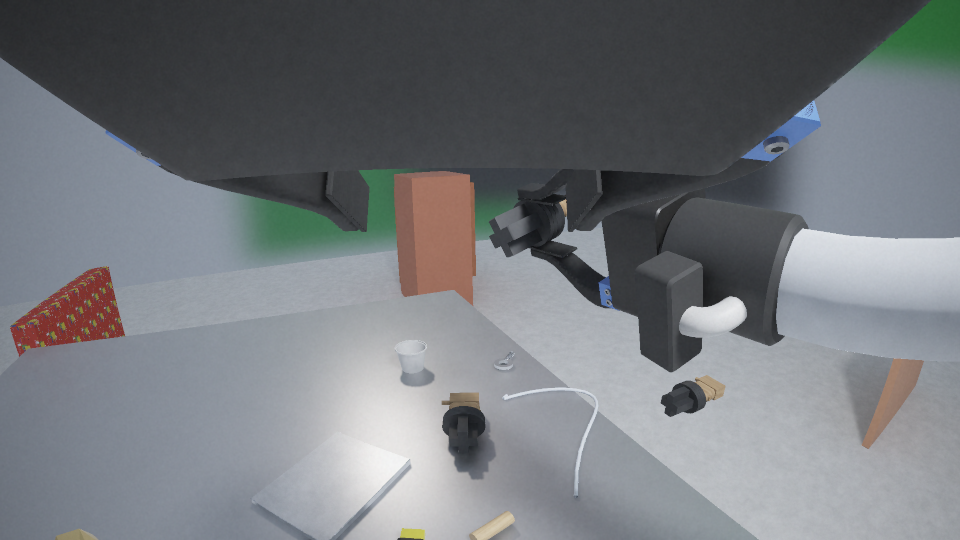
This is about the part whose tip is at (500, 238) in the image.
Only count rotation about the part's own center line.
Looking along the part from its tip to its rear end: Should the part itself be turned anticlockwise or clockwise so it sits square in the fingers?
clockwise
